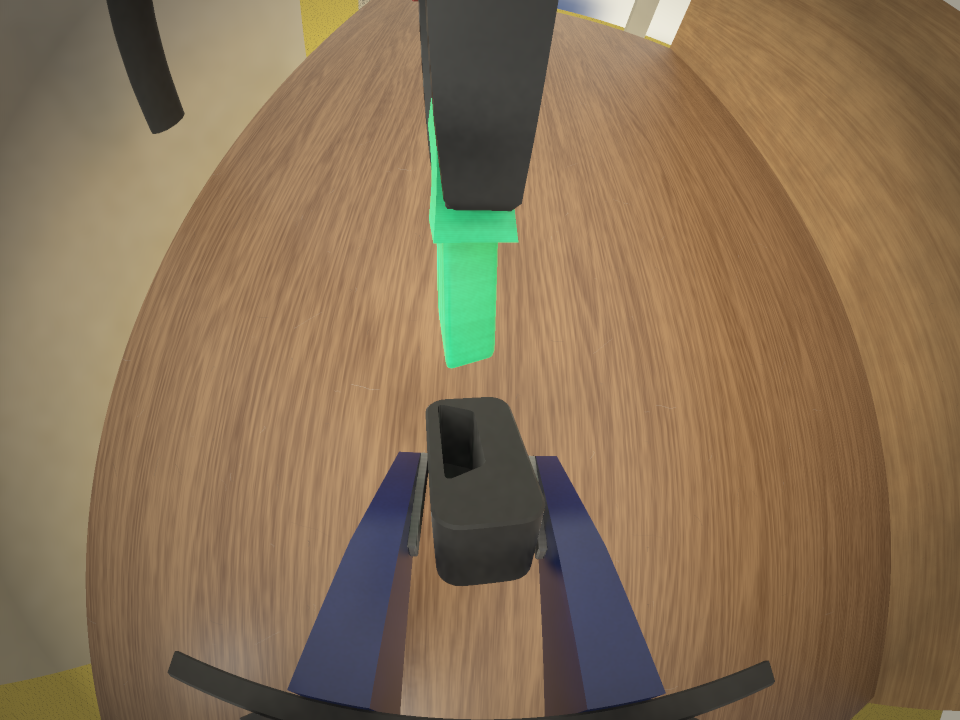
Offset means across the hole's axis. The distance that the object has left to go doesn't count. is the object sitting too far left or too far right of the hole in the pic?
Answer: too far right

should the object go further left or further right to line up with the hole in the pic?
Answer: further left

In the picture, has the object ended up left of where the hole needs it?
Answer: No

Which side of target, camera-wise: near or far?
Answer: Near.

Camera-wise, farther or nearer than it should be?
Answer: Nearer

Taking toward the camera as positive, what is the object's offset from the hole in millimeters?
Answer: 3 mm
